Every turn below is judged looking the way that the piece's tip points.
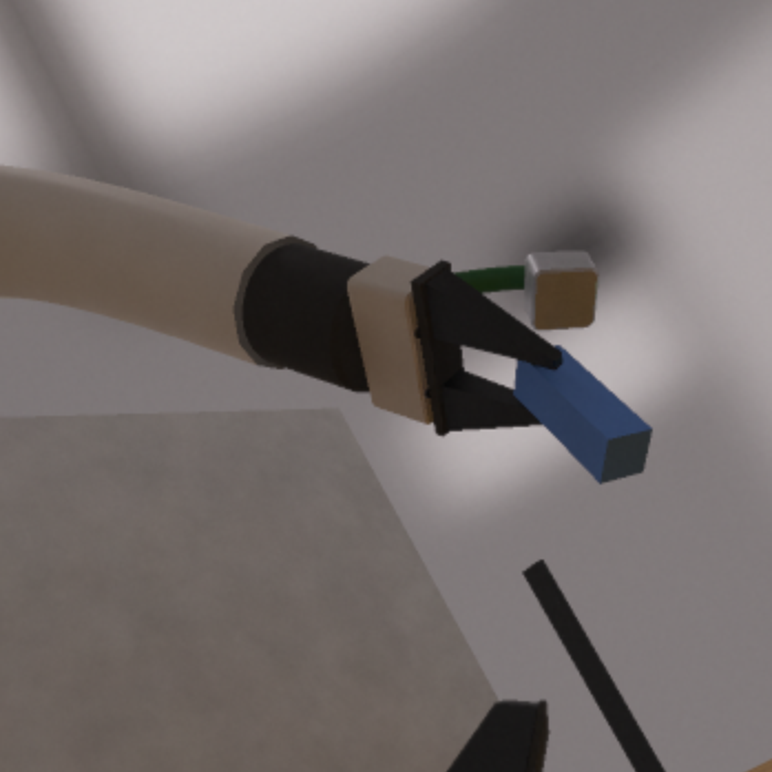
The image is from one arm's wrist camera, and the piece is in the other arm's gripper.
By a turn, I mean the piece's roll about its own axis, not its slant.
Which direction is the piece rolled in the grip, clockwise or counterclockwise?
Counterclockwise
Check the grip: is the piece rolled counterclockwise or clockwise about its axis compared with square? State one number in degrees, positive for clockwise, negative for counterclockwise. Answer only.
-9.8
